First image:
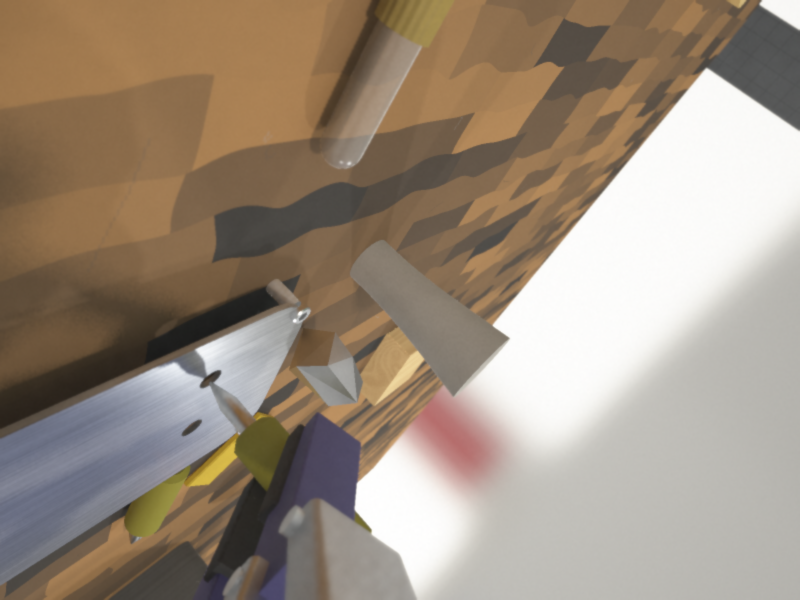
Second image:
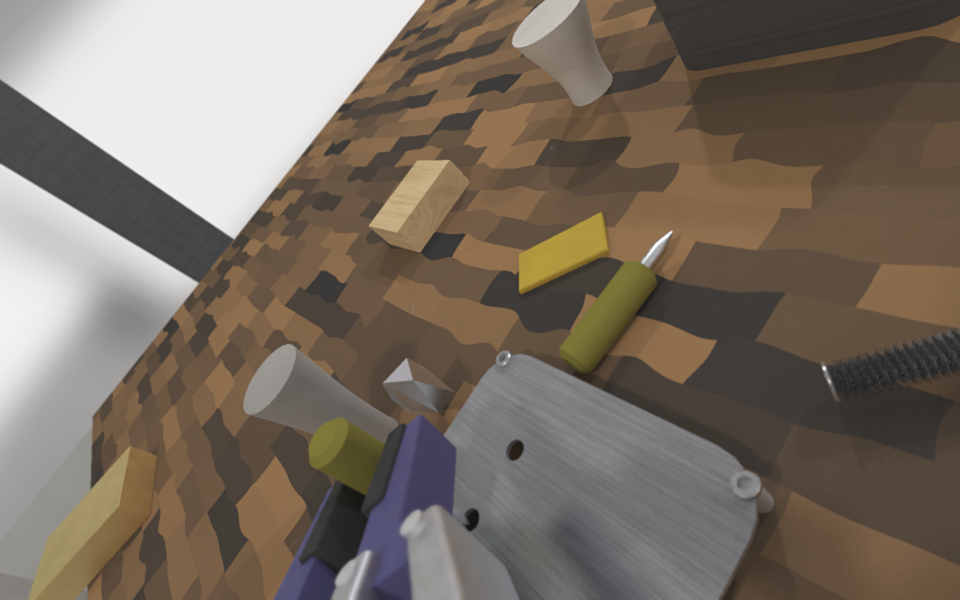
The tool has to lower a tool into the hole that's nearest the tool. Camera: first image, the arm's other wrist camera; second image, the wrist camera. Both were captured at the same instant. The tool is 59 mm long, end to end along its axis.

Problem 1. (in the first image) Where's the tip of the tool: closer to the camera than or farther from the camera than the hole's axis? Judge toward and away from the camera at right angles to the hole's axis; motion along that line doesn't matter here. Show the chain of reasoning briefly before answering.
The first image: tip at [210, 382], hole at [210, 379]
The second image: tip at [469, 523], hole at [470, 519]
Let g be the gap along the axis, d the offset away from the first image's camera, and s the offset to the right in the first image
s ≈ -0.6 mm
In the first image it looks 0.6 mm out along the axis: 0.93 g + 0.36 d = 0.6
In the second image it looks 1.0 mm across the axis (down is positive): -0.96 d + 0.28 s = 1.0
Solving: g = 1.1 mm, d = -1.2 mm
Answer: closer
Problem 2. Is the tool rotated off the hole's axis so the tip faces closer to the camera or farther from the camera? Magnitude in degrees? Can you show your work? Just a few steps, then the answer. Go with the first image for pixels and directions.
Tip at [210, 382]
20 mm back along its center line: [257, 438]
If it were straight, that would be at [257, 437]
The difference has a component of 1.1 px farther from the camera
At about 0.91 px/mm, that's 1.1 / 0.91 = 1.2 mm
Its tail end leans asin(1.2 / 20) = 3° that way, so its tip points closer to the camera
Answer: closer, 3°
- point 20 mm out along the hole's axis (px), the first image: [257, 433]
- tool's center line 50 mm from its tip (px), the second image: [348, 453]
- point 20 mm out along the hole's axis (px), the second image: [427, 499]
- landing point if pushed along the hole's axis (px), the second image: [471, 524]
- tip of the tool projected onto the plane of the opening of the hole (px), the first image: [207, 379]
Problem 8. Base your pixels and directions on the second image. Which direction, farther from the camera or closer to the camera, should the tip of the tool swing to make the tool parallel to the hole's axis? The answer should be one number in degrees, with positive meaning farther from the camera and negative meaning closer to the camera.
1
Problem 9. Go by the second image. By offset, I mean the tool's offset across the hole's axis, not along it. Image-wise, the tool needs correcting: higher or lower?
Higher
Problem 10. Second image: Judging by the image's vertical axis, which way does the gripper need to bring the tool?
Up
